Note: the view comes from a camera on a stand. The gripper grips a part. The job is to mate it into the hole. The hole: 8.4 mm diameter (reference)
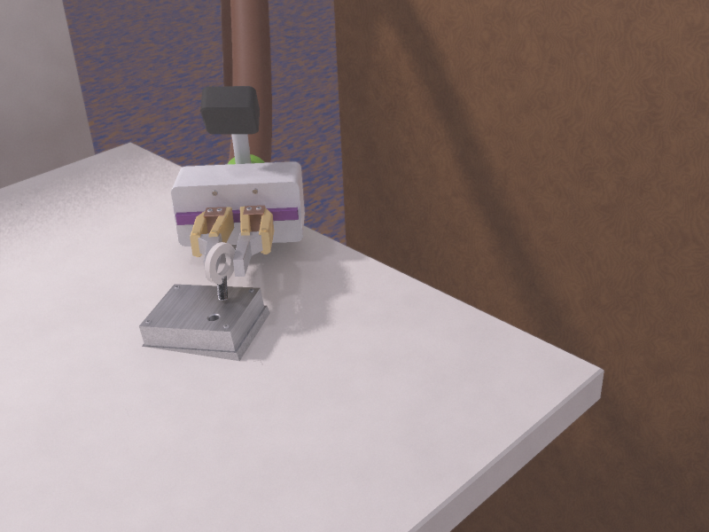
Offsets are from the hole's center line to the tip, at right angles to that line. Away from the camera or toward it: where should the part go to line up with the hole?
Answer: Toward it

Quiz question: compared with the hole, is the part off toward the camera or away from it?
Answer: Away from it

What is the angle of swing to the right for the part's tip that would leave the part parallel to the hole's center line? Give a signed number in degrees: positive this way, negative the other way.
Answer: +9

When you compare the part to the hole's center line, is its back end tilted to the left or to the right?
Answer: right

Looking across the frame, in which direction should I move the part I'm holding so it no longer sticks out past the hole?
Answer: To the left.

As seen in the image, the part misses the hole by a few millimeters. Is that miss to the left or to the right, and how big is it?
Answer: To the right, 10.2 mm

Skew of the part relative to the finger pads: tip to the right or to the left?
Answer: left

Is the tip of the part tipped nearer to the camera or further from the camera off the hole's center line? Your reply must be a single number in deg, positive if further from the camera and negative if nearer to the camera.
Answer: -3

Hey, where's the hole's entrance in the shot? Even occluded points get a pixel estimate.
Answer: [213, 317]

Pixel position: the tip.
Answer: [222, 298]

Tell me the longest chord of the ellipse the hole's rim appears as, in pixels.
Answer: 11

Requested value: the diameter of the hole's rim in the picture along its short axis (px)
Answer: 6

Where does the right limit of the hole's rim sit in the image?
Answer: [219, 316]

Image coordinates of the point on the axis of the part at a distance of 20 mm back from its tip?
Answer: [221, 274]

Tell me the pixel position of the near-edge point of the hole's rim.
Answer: [214, 320]

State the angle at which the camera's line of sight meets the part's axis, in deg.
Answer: 63

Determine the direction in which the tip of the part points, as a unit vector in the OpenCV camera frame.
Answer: [-0.01, 0.91, 0.42]

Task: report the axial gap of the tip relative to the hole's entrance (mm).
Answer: 2.9

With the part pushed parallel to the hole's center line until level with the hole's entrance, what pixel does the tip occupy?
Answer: [223, 301]

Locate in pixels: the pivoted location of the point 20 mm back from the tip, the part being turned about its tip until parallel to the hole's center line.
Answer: [217, 276]

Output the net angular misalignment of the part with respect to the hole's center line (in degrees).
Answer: 10
